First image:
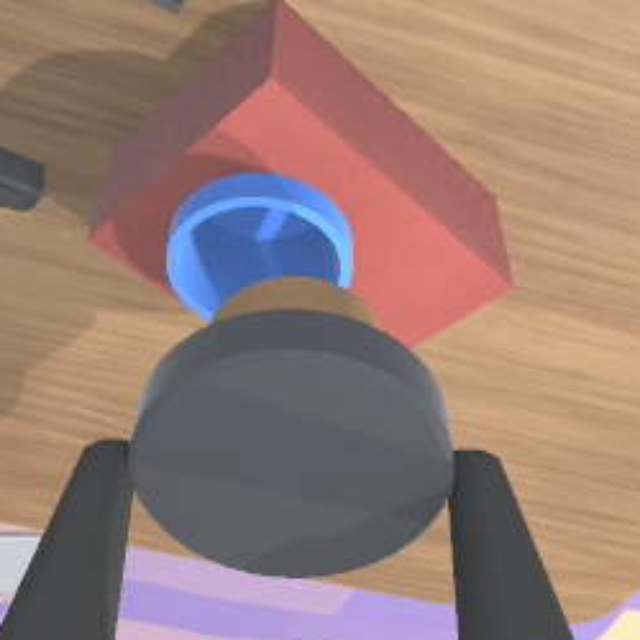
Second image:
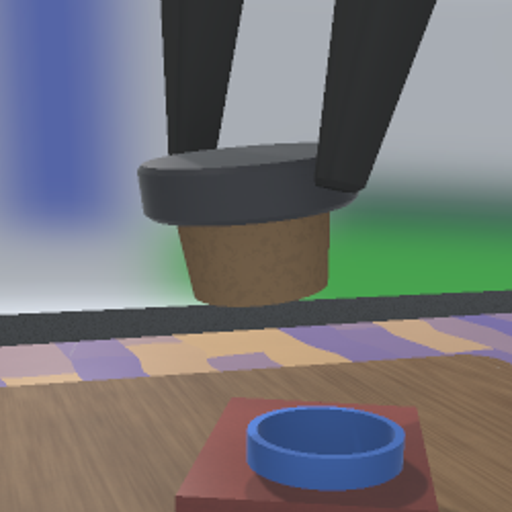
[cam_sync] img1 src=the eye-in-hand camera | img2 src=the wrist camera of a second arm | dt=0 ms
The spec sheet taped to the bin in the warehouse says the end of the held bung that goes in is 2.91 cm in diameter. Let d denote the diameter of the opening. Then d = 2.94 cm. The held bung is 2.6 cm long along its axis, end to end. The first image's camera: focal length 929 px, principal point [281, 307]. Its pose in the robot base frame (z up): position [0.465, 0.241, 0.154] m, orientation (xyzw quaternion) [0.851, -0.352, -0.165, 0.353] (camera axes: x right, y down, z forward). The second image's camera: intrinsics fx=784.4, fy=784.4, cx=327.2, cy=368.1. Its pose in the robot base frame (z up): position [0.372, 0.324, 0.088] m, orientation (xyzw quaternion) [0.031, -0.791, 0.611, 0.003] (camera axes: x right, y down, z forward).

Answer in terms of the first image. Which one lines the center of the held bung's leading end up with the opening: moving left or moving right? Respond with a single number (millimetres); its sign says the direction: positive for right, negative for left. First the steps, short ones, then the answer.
Leading end at [295, 350], opening at [258, 269]
Gap along the axis ≈ 30.3 mm
Pushed straight in, it lands at [299, 216]
Its miss has a component of 37.7 px right
Scale that way ≈ 5.74 px/mm
Offset = 37.7 / 5.74 = 6.6 mm
Answer: -6.6

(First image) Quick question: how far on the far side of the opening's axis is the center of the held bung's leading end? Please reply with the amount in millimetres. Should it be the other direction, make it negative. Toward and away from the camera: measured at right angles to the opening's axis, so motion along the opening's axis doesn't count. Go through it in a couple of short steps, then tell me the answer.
The first image: leading end at [295, 350], opening at [258, 269]
The second image: leading end at [261, 287], opening at [326, 429]
Let g be the gap along the axis, d the offset away from the first image's camera, and s the offset to the right in the first image
s ≈ 6.6 mm
In the first image it looks 11.4 mm out along the axis: 0.69 g + 0.72 d - 0.02 s = 11.4
In the second image it looks 27.5 mm out along the axis: 0.94 g + 0.21 d + 0.25 s = 27.5
Solving: g = 30.4 mm, d = -13.2 mm
Answer: -13.2

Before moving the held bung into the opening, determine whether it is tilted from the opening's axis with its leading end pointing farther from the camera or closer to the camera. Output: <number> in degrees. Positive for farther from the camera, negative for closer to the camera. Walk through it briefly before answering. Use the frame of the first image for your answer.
If it were straight, the held bung would be seen about 48° from end-on
It's seen about 39° from end-on
Its rear end leans 48 - 39 = 9° closer to the camera, so its leading end points farther from the camera
Answer: 9

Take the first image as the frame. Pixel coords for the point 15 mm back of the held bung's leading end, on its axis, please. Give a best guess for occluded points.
[292, 421]

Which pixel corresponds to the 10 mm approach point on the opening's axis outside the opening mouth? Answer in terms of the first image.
[255, 309]

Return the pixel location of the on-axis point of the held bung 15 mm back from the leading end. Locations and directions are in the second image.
[253, 211]

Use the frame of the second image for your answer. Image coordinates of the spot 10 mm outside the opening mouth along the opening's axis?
[328, 384]

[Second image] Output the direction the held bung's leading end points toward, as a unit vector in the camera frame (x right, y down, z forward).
[0.07, 0.93, 0.36]

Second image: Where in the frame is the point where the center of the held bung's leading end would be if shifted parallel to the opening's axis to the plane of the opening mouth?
[258, 432]

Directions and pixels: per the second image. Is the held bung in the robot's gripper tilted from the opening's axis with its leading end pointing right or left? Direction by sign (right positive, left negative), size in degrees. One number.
7

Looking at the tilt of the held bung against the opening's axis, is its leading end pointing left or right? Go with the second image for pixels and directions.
Right
